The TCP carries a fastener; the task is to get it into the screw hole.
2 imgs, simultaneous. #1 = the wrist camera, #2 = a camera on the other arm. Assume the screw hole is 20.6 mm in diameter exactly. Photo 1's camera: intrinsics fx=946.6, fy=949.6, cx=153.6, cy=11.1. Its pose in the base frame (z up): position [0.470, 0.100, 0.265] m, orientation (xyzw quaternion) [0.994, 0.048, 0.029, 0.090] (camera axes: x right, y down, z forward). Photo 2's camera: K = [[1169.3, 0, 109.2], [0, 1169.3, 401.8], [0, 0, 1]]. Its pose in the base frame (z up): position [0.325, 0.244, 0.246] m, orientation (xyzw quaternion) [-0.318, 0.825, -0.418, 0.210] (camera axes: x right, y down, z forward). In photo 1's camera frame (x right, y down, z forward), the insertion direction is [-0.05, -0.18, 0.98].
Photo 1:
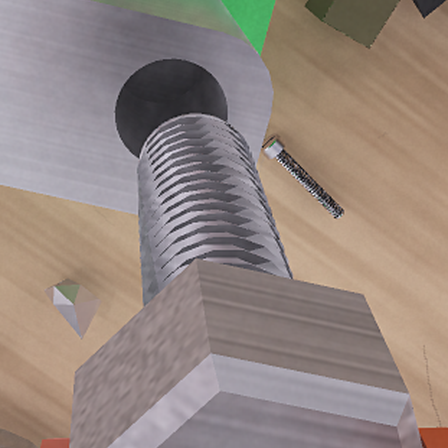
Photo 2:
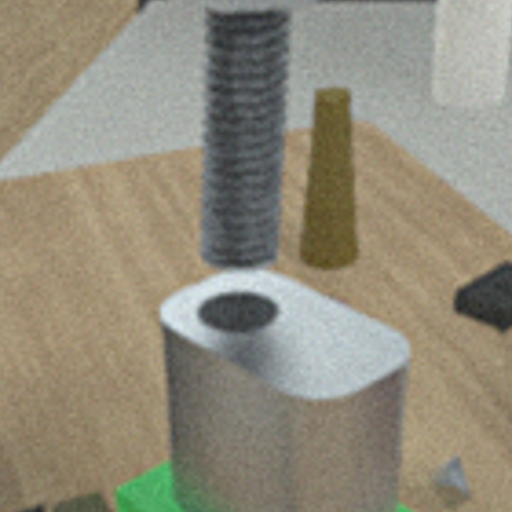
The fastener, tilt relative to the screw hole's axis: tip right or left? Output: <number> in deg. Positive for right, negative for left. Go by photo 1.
2
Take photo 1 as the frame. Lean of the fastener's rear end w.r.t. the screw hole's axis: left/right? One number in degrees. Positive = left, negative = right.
2
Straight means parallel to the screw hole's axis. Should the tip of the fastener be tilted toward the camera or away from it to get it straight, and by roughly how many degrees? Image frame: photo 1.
Away from the camera, 4°
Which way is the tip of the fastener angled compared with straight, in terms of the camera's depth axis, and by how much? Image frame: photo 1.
Toward the camera, 4°
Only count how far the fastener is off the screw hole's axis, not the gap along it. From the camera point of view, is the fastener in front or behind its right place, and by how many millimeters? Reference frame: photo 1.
Behind, 6.3 mm
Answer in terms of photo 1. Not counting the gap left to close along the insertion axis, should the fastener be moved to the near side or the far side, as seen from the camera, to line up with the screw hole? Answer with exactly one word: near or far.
near
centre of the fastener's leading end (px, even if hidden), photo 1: [194, 165]
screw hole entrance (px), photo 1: [171, 114]
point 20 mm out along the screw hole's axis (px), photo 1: [179, 150]
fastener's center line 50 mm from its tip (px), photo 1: [226, 336]
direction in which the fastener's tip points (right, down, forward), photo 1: [-0.04, -0.25, 0.97]
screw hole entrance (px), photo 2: [238, 311]
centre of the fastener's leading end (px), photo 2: [239, 257]
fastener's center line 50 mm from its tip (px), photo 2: [246, 51]
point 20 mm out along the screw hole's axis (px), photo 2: [236, 237]
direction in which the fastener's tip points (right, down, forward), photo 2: [0.03, 0.85, 0.52]
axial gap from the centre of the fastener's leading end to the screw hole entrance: 11.5 mm
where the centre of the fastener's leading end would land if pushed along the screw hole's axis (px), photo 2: [240, 298]
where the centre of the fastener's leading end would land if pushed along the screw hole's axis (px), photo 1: [188, 143]
